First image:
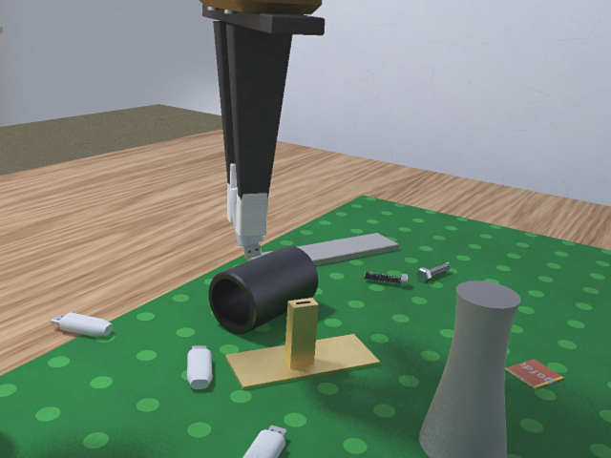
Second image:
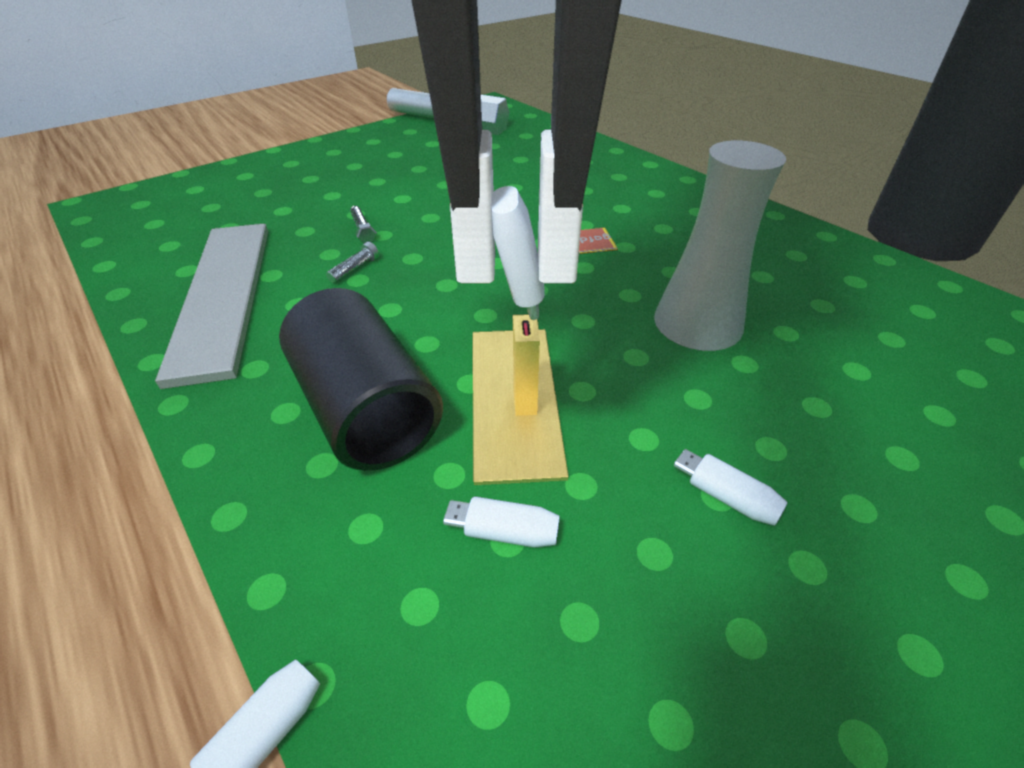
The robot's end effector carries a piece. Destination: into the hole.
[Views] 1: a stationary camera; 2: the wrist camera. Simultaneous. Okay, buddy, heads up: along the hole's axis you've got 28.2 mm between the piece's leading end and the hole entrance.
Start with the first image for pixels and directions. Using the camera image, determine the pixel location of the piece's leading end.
(254, 256)

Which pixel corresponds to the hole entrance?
(303, 302)

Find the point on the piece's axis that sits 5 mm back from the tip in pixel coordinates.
(251, 246)

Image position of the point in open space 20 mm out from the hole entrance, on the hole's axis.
(305, 266)

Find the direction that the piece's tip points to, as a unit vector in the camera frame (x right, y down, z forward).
[0.19, 0.96, 0.20]

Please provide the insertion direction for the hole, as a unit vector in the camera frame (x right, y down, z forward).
[-0.06, 0.94, 0.33]

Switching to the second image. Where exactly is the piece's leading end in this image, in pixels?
(534, 308)

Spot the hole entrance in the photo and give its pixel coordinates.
(526, 327)

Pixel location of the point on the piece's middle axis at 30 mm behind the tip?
(508, 215)

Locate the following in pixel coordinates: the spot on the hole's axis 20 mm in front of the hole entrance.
(526, 276)

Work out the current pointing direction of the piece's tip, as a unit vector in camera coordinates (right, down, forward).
[0.20, 0.56, 0.80]

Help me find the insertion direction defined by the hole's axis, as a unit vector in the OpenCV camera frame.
[0.00, 0.73, 0.69]

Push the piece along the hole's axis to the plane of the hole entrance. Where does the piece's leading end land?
(531, 386)

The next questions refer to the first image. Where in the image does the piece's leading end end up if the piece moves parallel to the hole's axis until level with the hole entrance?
(252, 309)

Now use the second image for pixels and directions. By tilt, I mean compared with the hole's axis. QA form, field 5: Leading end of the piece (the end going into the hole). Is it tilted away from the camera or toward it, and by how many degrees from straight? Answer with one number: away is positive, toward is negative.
11.6°

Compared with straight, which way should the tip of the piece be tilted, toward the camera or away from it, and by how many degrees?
Toward the camera, 11.6°

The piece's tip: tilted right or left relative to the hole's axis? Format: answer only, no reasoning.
Right

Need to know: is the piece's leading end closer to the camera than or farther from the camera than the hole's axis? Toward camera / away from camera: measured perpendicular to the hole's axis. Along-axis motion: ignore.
Closer

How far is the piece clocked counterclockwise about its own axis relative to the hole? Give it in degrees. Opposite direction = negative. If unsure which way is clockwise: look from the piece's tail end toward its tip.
-3.5

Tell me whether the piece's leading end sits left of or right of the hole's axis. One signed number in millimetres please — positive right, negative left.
2.2

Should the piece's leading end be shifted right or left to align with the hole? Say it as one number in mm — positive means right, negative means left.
-2.2
